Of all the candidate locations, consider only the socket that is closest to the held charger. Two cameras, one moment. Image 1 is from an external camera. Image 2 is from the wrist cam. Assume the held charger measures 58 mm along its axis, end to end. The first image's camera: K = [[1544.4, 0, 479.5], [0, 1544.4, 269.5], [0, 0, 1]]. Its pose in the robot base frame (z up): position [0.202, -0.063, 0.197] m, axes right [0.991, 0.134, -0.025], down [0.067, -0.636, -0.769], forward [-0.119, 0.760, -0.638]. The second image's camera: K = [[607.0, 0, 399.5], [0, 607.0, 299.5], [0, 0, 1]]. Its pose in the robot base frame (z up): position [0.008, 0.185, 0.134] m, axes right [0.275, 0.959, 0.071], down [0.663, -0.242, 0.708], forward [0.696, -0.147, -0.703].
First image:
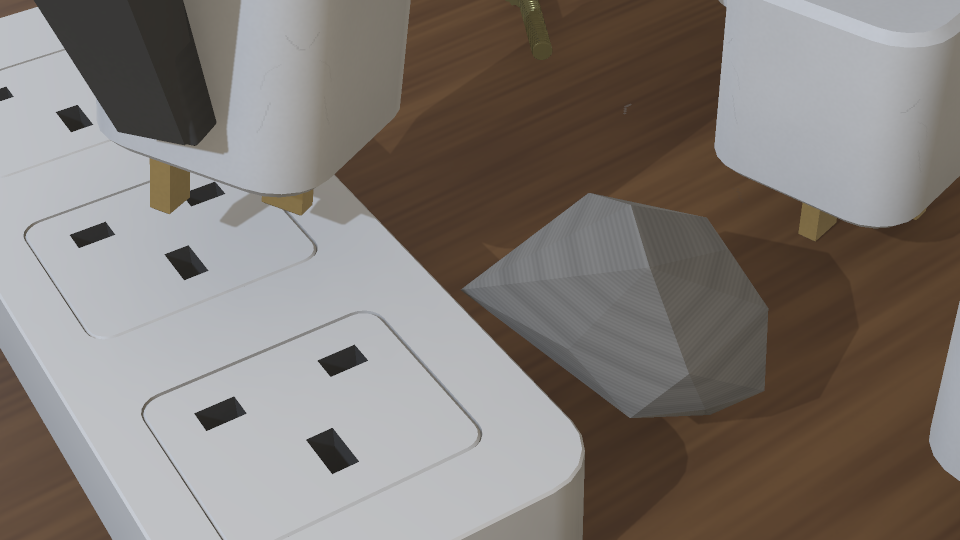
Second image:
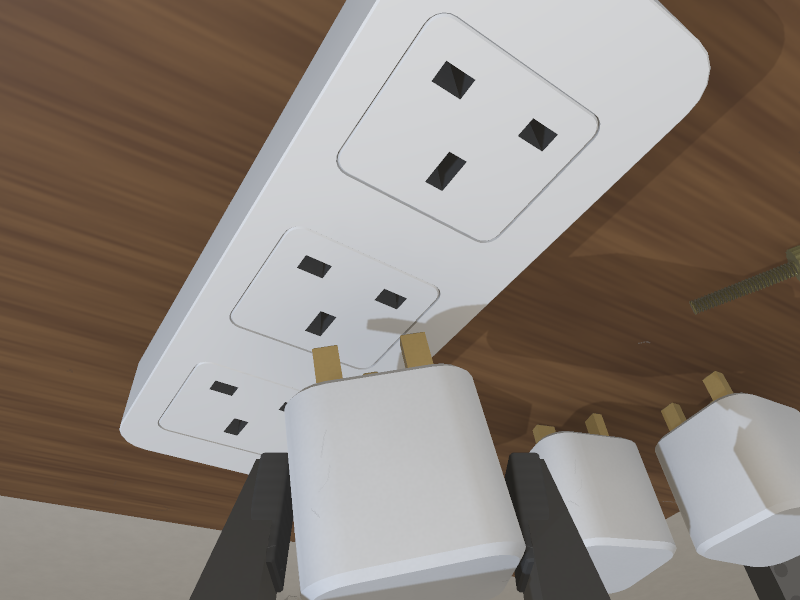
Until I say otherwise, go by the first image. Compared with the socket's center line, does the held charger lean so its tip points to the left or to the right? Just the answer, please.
left

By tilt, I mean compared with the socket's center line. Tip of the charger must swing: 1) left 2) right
2

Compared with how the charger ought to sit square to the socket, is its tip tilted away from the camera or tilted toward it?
Toward it

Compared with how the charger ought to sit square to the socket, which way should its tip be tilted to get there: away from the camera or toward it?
Away from the camera

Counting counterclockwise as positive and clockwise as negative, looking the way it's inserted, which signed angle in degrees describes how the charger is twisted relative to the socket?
34°

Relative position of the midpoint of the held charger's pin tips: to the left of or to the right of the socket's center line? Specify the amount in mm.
right, 16 mm

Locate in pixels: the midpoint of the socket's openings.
[169, 240]

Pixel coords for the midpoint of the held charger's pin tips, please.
[250, 192]

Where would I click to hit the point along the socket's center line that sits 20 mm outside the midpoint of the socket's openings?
[151, 149]

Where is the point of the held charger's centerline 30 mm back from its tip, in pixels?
[255, 41]

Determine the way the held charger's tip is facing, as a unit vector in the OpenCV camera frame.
[-0.12, 0.81, 0.58]

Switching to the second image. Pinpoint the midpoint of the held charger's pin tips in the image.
[369, 364]

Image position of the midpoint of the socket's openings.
[334, 306]

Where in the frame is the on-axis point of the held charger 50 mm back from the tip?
[408, 559]

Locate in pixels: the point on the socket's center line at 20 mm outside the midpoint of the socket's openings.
[334, 368]

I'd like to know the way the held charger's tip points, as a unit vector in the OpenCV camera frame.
[-0.19, -0.76, 0.62]

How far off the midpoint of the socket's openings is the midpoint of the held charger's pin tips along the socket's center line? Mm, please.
9 mm

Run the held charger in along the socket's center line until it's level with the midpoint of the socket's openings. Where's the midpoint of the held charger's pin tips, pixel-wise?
[368, 338]

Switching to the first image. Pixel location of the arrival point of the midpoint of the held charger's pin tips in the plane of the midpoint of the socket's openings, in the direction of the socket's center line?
[255, 231]
